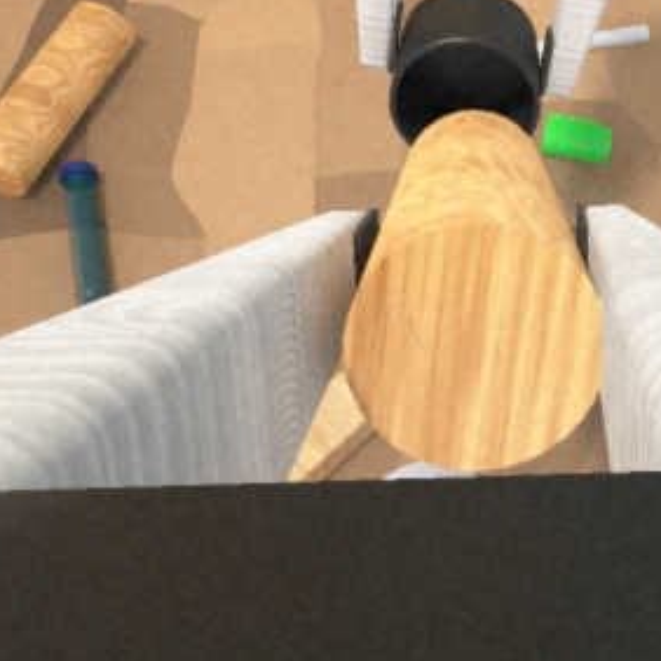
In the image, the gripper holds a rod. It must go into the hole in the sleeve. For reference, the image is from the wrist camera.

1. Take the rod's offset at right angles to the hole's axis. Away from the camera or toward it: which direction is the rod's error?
Away from the camera.

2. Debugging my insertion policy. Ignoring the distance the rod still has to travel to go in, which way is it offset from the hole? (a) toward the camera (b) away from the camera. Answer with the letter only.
b

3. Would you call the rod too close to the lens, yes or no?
No

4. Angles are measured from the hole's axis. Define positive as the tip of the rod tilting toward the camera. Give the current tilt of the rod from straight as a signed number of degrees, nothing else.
-25

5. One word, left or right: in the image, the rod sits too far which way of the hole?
right
